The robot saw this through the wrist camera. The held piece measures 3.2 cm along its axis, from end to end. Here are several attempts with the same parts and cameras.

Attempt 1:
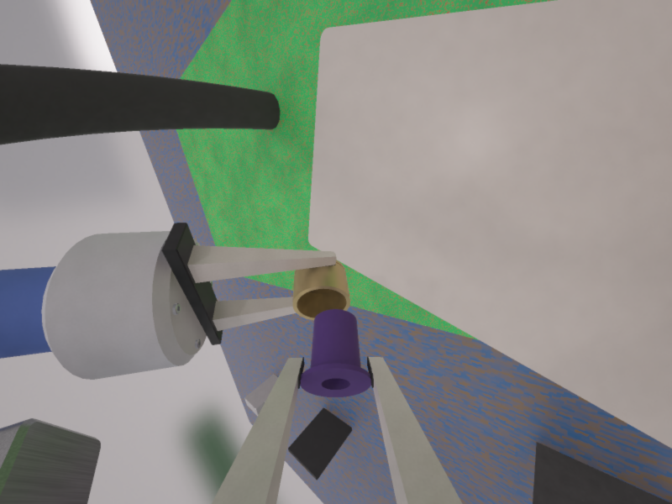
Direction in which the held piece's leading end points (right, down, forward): [-0.01, -0.64, 0.77]

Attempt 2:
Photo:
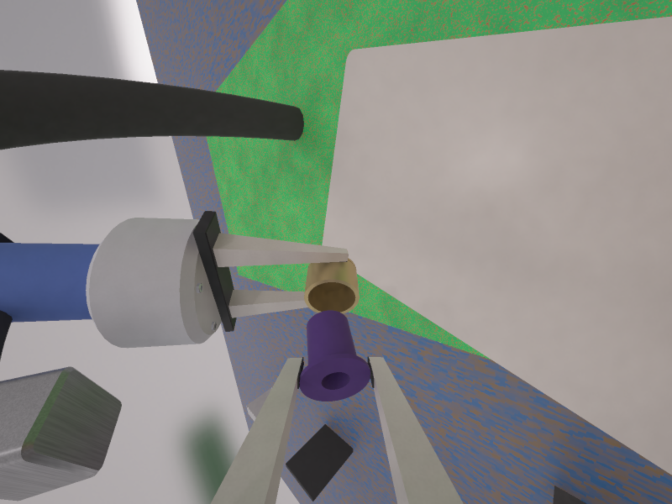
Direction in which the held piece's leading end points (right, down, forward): [-0.15, -0.50, 0.86]

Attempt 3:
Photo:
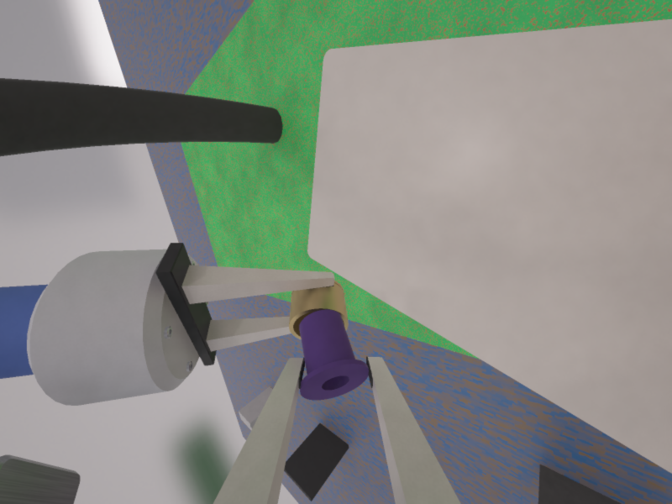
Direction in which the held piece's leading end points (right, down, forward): [-0.26, -0.61, 0.75]

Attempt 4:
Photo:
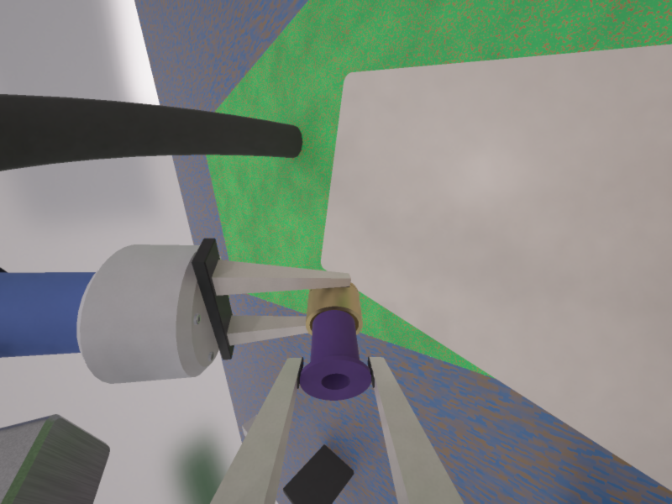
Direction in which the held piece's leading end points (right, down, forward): [-0.04, -0.52, 0.85]

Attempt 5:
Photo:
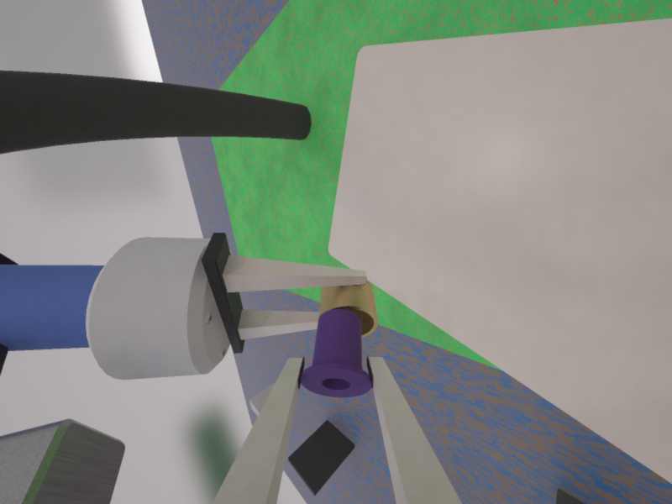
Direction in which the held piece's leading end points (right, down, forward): [0.06, -0.64, 0.76]

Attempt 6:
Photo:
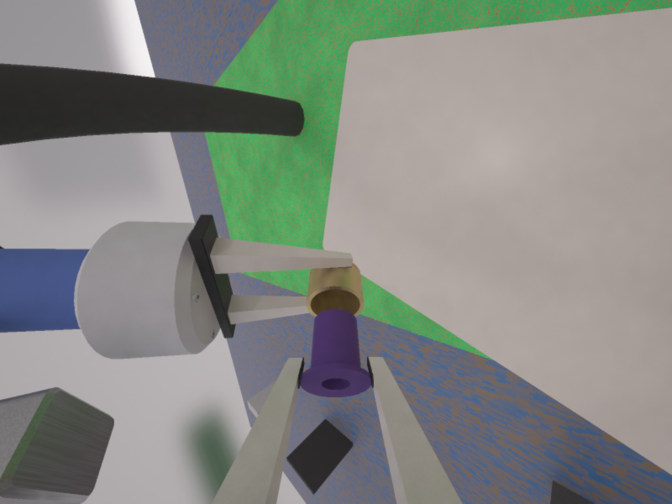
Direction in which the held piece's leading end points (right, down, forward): [-0.01, -0.64, 0.77]

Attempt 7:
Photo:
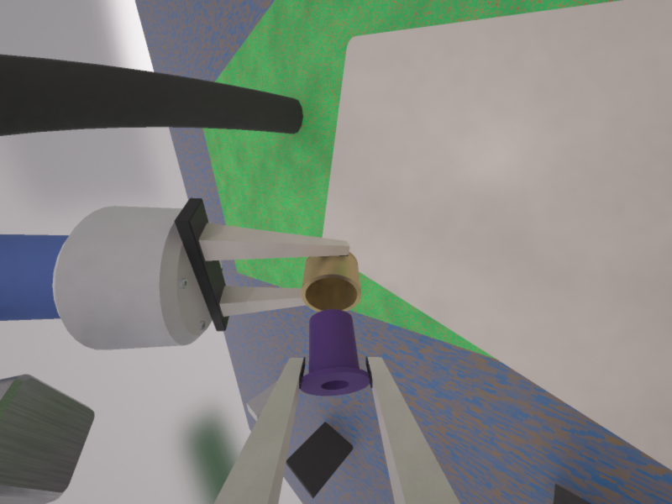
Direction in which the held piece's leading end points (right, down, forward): [-0.08, -0.69, 0.72]

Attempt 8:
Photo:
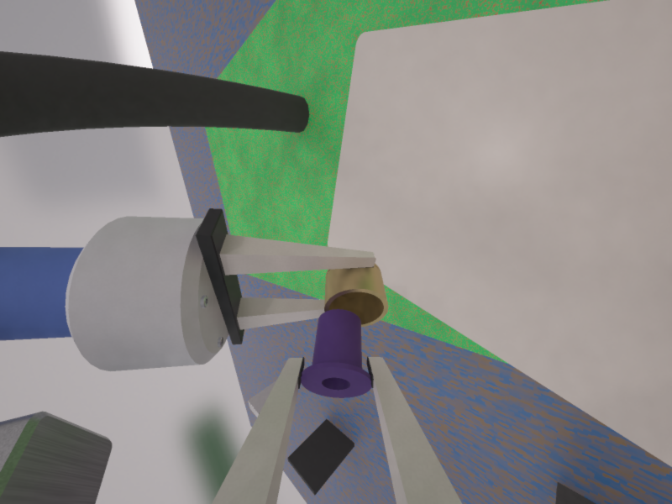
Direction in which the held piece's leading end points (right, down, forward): [0.06, -0.63, 0.78]
